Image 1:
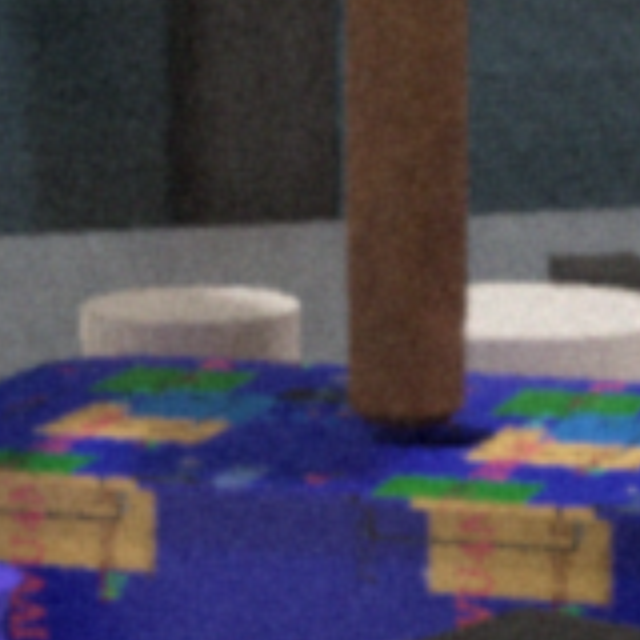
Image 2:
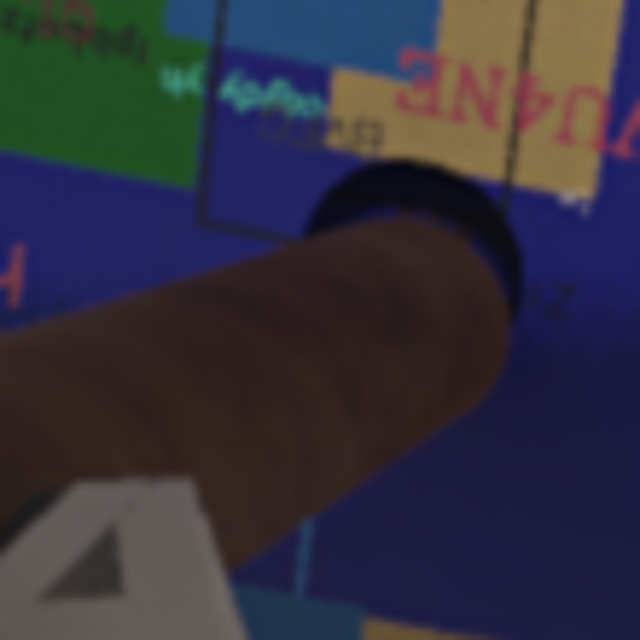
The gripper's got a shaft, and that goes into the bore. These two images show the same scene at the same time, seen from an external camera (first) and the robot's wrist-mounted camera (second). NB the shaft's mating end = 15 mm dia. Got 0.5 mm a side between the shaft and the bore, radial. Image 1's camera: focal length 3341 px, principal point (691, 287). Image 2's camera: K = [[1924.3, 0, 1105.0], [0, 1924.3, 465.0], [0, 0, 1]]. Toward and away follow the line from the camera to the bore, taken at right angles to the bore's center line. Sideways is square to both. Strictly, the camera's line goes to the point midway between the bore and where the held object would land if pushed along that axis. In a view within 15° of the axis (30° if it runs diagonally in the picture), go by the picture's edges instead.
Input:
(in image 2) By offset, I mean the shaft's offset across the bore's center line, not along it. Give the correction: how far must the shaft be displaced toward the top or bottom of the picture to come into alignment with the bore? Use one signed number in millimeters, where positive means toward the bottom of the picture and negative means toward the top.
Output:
-3 mm
